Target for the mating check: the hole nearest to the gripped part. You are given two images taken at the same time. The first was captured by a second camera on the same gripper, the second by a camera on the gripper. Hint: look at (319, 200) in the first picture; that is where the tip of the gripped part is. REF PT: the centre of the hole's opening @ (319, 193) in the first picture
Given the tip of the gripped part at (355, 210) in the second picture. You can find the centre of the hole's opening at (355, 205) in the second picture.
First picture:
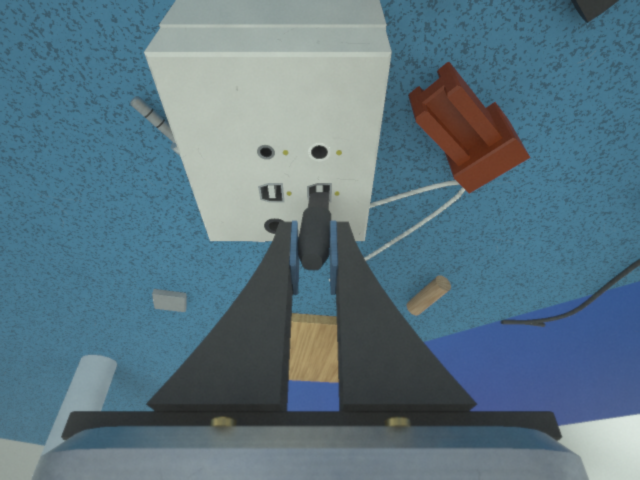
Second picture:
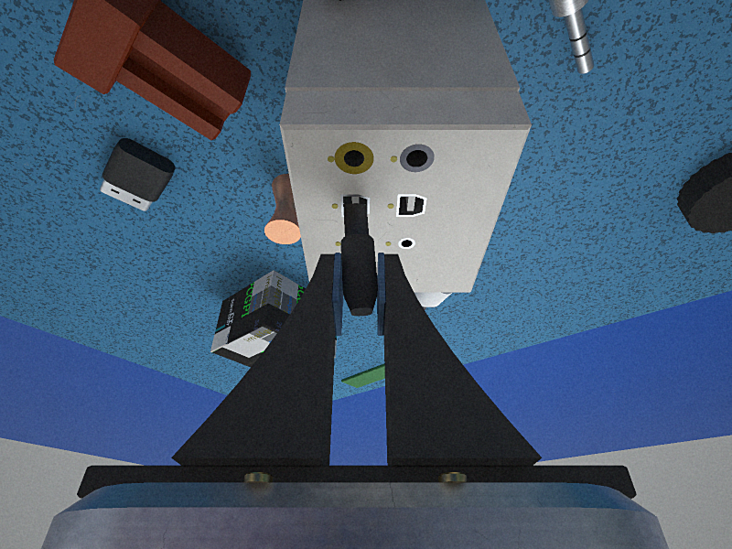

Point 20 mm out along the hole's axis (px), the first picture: (319, 232)
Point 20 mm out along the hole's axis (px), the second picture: (354, 253)
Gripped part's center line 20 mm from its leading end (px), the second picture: (358, 266)
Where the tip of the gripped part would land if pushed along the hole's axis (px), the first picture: (319, 195)
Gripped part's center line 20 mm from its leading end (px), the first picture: (315, 233)

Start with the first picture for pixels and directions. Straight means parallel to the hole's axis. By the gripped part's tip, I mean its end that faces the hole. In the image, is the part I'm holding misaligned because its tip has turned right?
Yes

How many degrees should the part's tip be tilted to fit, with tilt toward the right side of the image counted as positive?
-4°
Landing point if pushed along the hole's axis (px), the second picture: (355, 203)

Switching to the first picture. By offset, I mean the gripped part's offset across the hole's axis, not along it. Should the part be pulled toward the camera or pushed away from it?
pulled

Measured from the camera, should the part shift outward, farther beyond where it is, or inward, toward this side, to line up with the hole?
Inward

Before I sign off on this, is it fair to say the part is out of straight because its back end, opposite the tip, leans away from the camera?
No

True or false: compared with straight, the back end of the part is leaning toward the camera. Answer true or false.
true
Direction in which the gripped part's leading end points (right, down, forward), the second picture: [-0.07, -0.90, 0.42]

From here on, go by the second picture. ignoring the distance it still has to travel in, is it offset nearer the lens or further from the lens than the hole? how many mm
nearer the lens, 1 mm

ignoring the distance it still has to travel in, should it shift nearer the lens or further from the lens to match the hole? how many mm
further from the lens, 1 mm
